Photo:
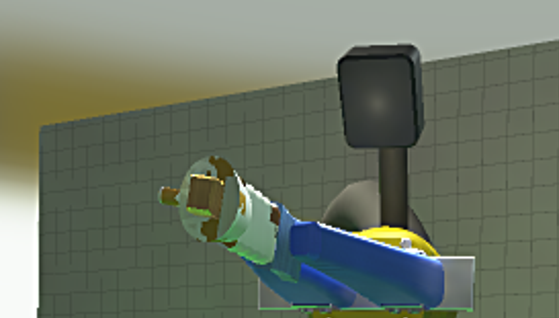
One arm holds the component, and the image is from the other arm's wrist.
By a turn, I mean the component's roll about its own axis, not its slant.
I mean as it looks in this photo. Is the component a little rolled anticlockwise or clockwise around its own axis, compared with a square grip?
clockwise

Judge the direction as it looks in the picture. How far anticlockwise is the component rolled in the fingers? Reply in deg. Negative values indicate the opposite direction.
-9.7

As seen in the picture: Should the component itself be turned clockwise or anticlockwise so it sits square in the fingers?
anticlockwise

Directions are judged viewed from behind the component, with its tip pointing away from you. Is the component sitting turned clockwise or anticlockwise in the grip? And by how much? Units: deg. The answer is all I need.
9.7° anticlockwise
